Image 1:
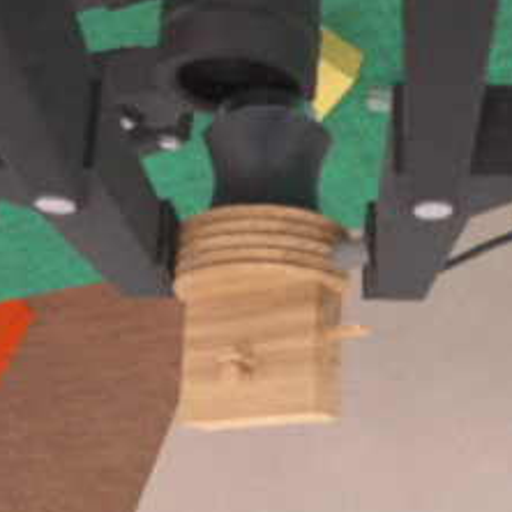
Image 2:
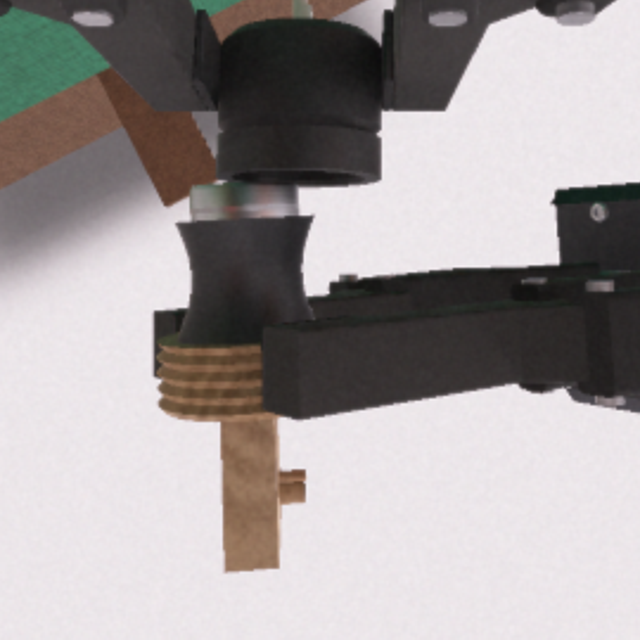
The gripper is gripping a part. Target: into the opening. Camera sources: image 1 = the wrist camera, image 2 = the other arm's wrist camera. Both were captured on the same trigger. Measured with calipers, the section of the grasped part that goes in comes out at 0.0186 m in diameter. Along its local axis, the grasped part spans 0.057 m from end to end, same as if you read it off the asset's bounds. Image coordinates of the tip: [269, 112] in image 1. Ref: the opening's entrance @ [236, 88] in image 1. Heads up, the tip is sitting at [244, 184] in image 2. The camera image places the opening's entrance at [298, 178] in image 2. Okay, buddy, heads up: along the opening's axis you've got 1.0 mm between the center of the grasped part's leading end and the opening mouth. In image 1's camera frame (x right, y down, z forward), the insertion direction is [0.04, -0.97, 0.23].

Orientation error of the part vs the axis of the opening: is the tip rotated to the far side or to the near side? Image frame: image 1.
Far side
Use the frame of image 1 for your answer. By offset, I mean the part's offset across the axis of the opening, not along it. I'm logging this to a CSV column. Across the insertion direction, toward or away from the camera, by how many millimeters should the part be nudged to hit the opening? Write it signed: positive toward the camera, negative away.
7
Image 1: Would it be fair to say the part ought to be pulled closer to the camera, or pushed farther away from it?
pulled
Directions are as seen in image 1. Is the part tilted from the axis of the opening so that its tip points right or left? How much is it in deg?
Left, 1.1°
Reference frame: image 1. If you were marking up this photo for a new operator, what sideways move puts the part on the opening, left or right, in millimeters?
Left, 6 mm
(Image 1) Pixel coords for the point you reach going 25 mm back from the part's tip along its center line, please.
[264, 238]
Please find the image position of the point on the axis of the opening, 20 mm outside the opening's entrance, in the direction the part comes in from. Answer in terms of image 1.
[228, 195]
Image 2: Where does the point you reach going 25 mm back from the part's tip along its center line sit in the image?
[249, 333]
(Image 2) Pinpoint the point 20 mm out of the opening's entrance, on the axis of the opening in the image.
[296, 298]
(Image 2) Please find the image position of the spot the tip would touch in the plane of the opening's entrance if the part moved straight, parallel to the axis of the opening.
[244, 178]
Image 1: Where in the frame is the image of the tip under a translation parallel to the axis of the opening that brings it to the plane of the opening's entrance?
[269, 107]
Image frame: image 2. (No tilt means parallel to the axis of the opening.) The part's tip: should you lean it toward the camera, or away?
away
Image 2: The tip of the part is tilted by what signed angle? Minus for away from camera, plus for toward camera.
+4.0°
